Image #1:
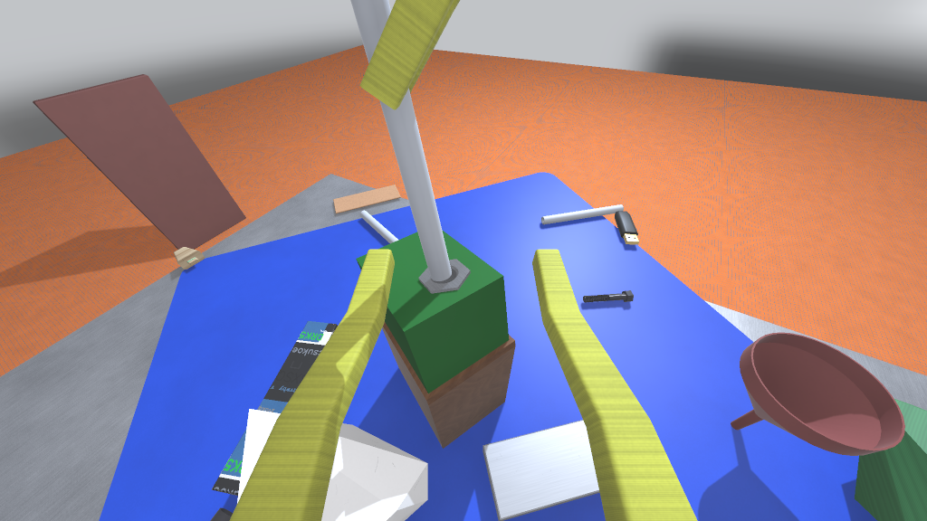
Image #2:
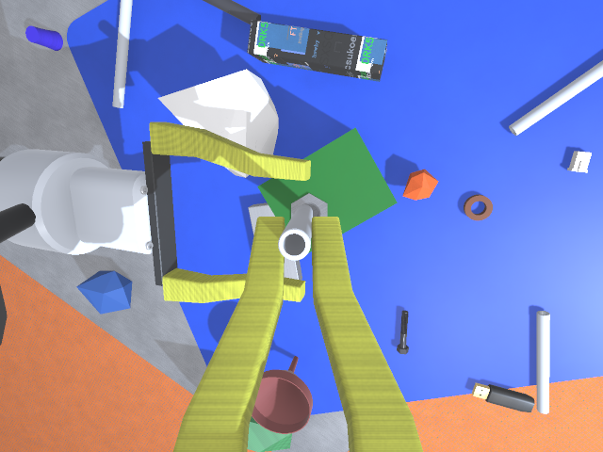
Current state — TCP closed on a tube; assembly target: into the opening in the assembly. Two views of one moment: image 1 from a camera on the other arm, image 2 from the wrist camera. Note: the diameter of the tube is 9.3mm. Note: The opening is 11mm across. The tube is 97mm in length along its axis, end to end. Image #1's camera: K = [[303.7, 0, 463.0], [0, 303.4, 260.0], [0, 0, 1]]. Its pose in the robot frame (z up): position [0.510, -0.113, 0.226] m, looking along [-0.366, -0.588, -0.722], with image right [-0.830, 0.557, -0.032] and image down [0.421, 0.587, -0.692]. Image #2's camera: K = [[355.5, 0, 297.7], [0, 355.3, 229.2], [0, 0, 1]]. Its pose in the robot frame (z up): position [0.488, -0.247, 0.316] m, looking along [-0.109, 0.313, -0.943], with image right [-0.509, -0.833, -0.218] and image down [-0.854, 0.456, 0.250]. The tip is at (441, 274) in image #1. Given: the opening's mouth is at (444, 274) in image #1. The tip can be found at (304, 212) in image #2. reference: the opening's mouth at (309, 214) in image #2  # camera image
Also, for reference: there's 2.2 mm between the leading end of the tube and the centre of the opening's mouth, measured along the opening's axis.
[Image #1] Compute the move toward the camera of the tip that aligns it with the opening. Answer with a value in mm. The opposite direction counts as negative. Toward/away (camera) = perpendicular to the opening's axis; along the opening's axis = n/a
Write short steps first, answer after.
Tip at (441, 274), opening at (444, 274)
Gap along the axis ≈ 2.2 mm
Pushed straight in, it lands at (442, 278)
Its miss has a component of 3.4 px toward the camera
Scale that way ≈ 1.41 px/mm
Offset = 3.4 / 1.41 = 2.4 mm
=> -2.4

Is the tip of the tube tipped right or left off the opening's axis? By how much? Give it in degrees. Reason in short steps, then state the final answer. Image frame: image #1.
Tip at (441, 274)
50 mm back along its center line: (411, 159)
If it were straight, that would be at (413, 159)
The difference has a component of 2.1 px left
At about 3.0 px/mm, that's 2.1 / 3.0 = 0.7 mm
Its back end leans asin(0.7 / 50) = 1° that way, so its tip points right
=> 1° right
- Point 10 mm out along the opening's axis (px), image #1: (439, 255)
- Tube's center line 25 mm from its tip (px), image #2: (302, 217)
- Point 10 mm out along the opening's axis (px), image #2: (308, 216)
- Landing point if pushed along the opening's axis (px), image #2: (304, 212)
